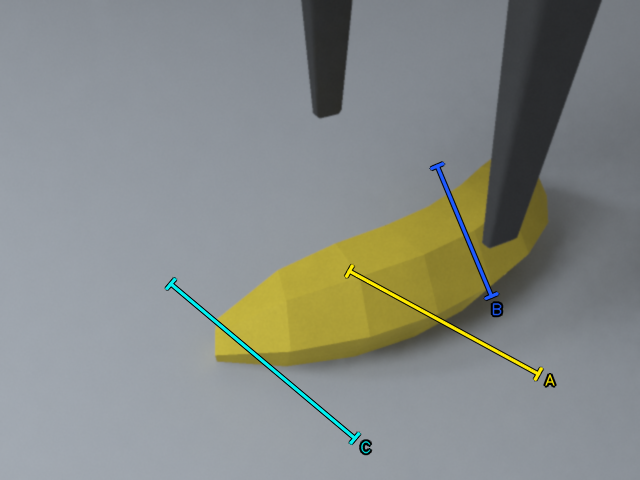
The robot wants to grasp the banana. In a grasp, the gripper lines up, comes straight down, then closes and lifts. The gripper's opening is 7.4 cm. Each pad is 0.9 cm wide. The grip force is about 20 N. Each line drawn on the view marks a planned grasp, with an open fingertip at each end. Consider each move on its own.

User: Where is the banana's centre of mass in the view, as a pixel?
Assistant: (430, 253)

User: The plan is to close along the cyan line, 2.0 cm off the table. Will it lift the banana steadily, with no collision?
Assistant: No.

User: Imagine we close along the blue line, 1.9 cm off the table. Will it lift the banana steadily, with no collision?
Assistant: No.
